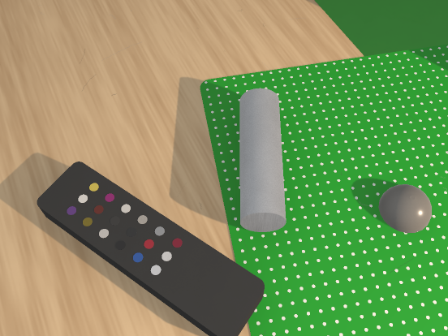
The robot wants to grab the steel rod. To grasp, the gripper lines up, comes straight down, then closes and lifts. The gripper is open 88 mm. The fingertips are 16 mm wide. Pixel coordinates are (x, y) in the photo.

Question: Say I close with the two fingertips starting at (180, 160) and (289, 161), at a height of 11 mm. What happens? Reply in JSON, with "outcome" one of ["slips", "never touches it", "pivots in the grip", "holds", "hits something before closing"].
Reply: {"outcome": "holds"}
